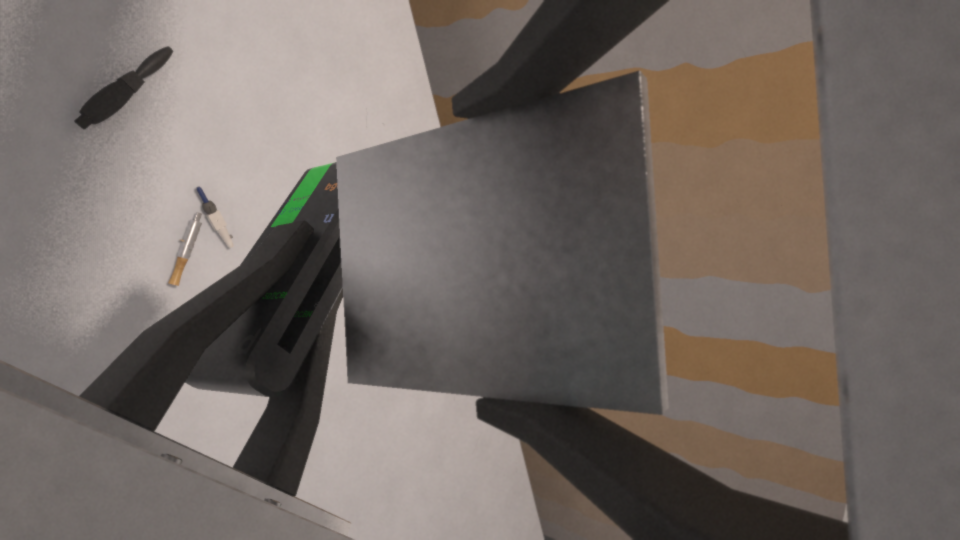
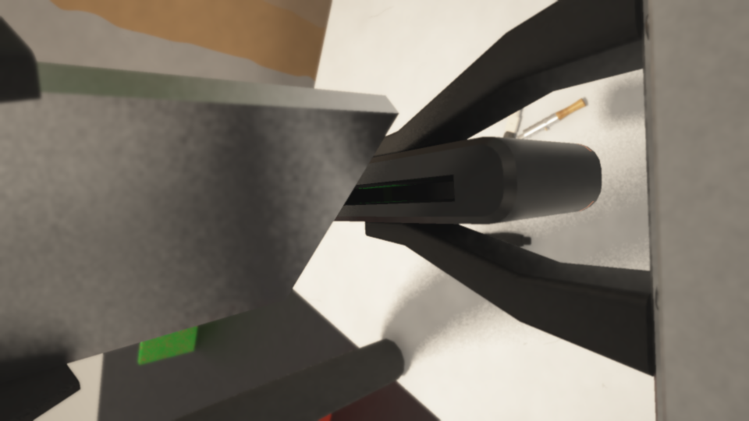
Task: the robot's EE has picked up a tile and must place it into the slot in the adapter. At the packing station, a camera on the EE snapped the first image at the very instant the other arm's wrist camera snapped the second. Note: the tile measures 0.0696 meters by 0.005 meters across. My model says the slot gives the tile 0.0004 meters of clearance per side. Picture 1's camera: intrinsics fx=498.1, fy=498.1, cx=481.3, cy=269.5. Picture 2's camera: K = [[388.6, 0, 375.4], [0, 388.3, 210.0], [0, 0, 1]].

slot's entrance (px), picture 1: (333, 260)
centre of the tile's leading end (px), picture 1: (347, 269)
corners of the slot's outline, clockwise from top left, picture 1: (369, 184), (377, 195), (290, 354), (276, 344)
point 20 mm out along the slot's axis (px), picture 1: (376, 256)
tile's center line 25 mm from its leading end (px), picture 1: (407, 264)
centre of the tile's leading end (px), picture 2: (325, 220)
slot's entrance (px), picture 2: (359, 194)
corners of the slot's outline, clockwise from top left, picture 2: (301, 190), (453, 174), (454, 201), (302, 207)
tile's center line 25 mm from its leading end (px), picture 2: (219, 237)
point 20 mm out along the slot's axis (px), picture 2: (295, 198)
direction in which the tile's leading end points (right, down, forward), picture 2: [0.76, -0.12, 0.64]
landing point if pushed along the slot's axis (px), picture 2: (381, 215)
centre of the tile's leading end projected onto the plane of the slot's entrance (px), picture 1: (309, 272)

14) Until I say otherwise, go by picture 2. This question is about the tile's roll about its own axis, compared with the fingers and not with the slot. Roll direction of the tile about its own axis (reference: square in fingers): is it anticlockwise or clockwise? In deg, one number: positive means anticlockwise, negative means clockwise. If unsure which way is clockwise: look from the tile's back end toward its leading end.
-2.2

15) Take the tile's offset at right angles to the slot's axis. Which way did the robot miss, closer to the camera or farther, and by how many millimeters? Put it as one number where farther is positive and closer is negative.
-10 mm

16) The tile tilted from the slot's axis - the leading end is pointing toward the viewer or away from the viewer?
away

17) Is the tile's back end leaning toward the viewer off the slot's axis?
yes

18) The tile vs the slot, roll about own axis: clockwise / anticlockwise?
anticlockwise

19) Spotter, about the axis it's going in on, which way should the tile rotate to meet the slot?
Clockwise

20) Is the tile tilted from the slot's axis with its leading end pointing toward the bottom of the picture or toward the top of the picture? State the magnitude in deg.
3.1° up

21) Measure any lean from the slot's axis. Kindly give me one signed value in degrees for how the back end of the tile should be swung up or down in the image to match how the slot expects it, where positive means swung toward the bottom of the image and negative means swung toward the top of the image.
-3.1°

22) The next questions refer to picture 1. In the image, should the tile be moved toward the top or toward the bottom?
Top

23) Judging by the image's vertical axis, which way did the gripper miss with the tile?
Down

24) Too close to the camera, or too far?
Too close.

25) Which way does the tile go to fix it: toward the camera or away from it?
Away from the camera, 11 mm.
